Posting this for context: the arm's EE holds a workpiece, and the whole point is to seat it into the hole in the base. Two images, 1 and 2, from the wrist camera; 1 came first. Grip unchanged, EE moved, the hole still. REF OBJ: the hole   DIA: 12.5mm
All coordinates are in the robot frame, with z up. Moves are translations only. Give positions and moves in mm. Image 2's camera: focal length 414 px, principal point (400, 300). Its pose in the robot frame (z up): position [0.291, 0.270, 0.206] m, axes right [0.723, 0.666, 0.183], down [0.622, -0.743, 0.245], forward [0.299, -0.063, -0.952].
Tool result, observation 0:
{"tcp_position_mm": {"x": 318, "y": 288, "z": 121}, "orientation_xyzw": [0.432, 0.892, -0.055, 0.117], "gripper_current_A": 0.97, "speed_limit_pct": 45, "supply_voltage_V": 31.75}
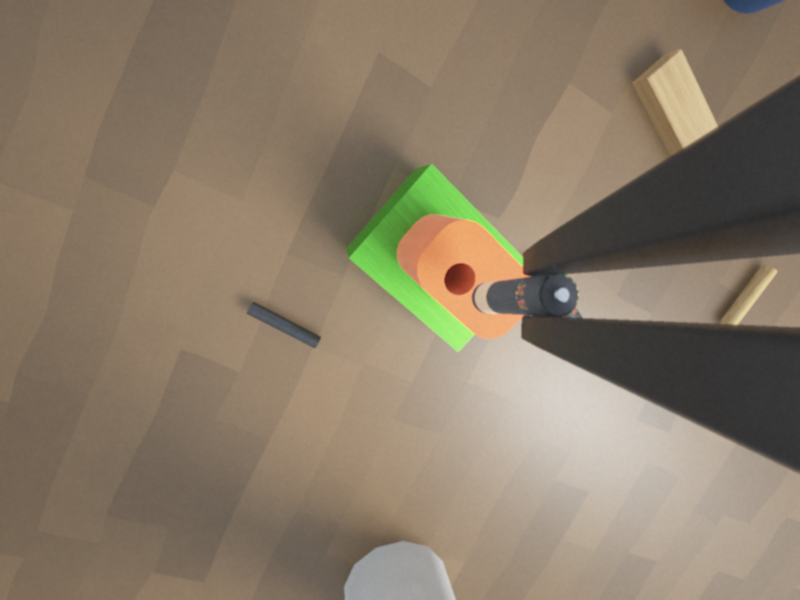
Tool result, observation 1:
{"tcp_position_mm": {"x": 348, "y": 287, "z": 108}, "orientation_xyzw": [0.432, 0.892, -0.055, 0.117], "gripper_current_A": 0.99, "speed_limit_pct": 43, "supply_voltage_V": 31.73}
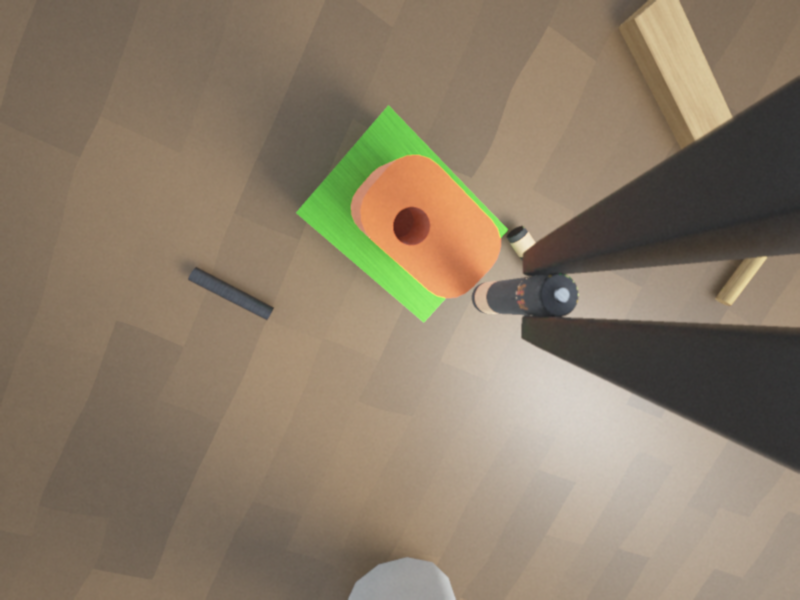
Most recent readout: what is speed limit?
43%

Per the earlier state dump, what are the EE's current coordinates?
{"x": 348, "y": 287, "z": 108}
